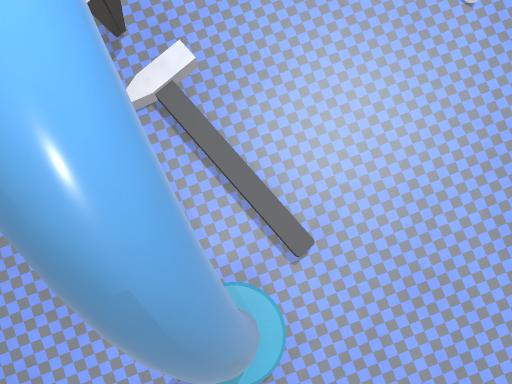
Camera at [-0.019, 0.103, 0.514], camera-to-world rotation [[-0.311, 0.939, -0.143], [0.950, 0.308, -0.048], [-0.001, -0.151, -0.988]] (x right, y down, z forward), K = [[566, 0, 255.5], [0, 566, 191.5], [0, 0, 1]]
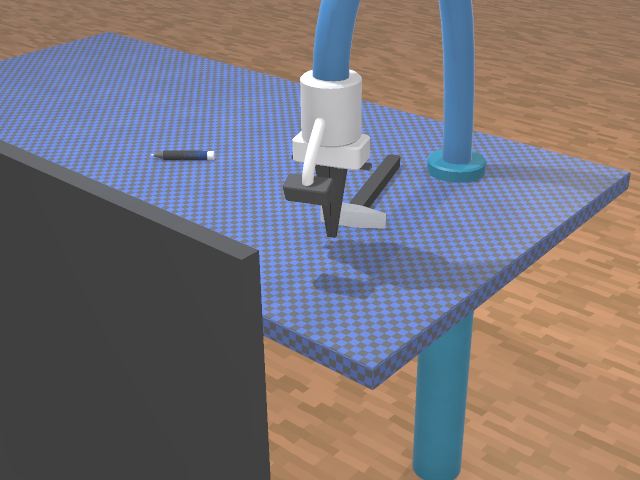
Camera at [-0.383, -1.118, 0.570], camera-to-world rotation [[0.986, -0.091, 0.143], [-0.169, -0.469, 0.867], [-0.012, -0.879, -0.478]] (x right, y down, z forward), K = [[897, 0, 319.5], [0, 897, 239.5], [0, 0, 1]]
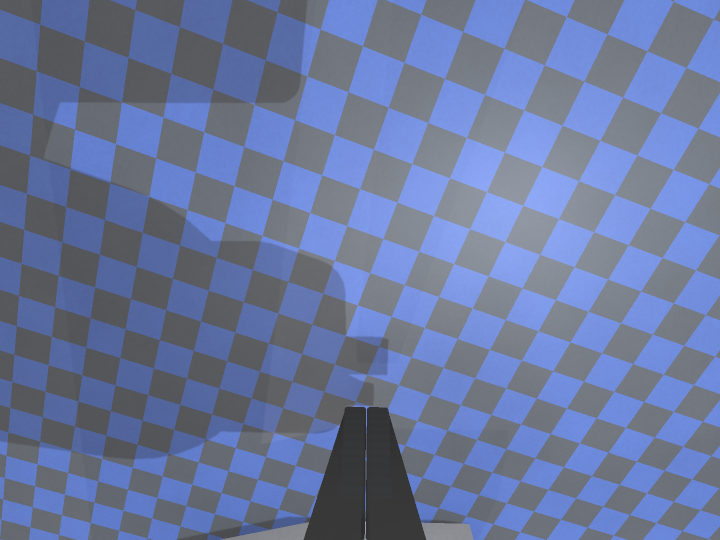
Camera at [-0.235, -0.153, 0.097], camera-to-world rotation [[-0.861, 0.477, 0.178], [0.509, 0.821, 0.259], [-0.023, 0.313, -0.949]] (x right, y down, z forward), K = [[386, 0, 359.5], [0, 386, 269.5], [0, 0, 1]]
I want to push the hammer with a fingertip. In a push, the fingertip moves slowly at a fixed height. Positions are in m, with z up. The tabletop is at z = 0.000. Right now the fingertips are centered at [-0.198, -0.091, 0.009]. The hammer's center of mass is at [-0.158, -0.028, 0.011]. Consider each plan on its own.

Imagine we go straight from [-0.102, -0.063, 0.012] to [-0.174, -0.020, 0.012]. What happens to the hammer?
It slides along with almost no turn.

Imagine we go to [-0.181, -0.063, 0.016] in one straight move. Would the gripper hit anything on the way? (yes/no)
no

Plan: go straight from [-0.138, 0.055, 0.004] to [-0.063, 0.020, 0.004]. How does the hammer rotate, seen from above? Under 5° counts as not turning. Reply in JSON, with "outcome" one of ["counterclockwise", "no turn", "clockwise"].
{"outcome": "clockwise"}
